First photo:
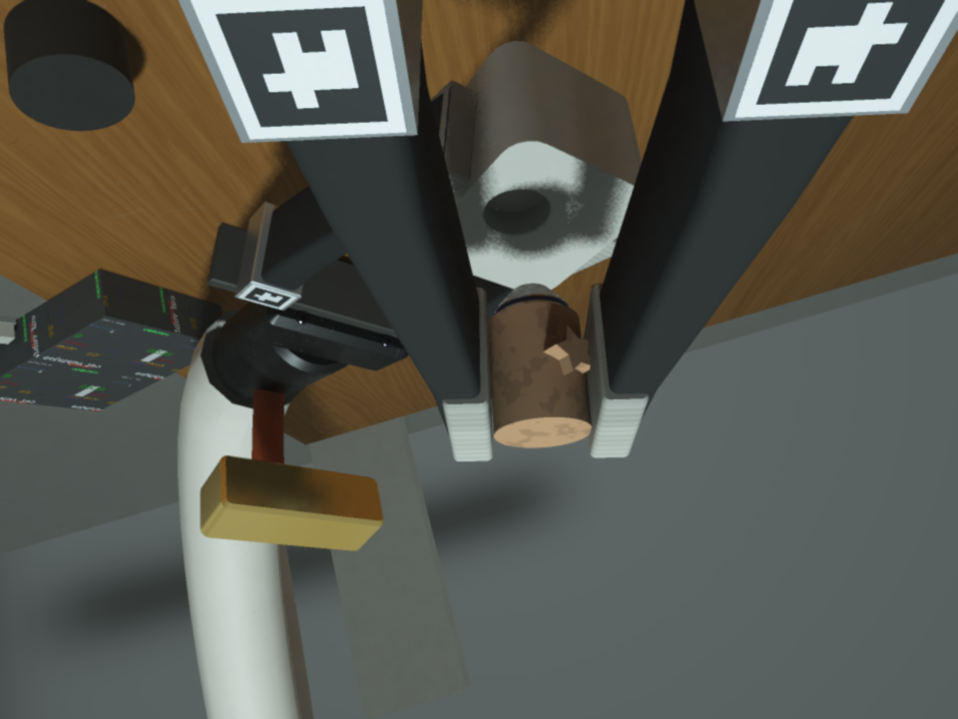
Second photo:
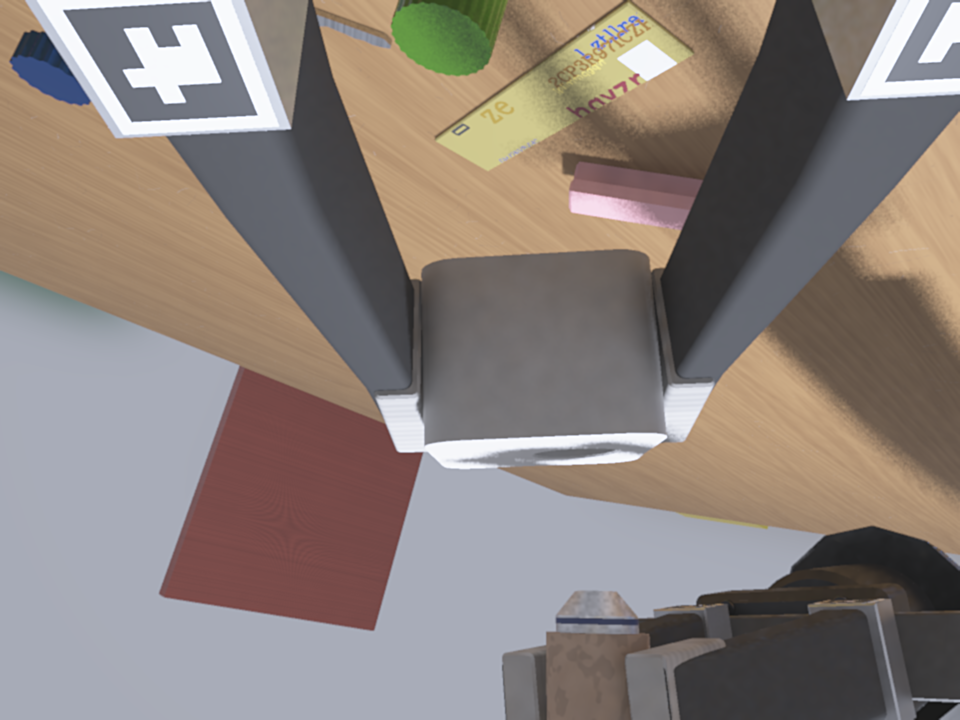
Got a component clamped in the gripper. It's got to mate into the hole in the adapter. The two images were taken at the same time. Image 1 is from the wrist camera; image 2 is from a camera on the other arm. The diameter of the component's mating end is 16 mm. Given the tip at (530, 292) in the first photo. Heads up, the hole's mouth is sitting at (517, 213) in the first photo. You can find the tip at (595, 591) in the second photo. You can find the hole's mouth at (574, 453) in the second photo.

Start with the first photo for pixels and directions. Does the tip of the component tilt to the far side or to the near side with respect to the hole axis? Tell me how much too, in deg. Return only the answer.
near side, 6 degrees
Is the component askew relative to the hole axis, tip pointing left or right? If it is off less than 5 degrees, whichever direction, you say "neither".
neither
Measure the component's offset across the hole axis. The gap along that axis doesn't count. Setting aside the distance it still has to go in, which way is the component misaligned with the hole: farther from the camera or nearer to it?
Nearer
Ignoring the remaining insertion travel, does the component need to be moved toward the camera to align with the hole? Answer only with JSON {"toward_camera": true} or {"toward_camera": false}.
{"toward_camera": false}
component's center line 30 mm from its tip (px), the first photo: (542, 423)
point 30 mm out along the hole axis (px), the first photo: (528, 317)
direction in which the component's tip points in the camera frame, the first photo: [-0.05, -0.91, 0.41]
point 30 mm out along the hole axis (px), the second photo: (585, 610)
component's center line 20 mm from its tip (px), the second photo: (599, 702)
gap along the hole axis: 26.8 mm
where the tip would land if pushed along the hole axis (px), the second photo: (586, 455)
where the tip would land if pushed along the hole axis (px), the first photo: (519, 199)
